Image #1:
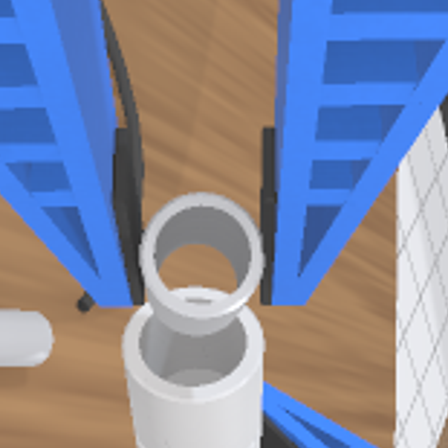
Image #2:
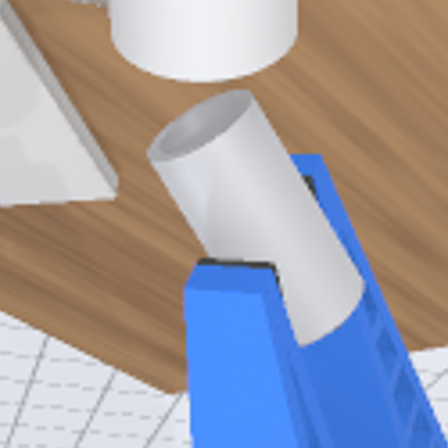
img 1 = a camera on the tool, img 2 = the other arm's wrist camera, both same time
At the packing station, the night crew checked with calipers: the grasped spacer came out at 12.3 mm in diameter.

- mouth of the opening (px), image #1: [193, 341]
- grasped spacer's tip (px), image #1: [196, 284]
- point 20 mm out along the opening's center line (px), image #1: [186, 235]
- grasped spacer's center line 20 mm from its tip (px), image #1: [201, 260]
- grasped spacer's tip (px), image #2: [199, 124]
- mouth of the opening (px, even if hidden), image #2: [204, 30]
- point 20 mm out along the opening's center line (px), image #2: [208, 190]
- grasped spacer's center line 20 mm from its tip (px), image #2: [295, 280]
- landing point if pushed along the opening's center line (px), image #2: [197, 34]
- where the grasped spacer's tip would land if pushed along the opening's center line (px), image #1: [199, 338]

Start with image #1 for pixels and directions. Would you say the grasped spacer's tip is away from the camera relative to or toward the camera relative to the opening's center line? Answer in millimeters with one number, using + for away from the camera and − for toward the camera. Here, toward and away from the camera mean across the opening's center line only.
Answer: 0.4

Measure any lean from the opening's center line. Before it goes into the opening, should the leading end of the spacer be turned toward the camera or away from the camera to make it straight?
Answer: toward

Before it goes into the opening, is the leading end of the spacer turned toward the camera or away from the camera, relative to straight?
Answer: away

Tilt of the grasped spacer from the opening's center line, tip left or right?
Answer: left

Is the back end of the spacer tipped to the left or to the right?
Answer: right
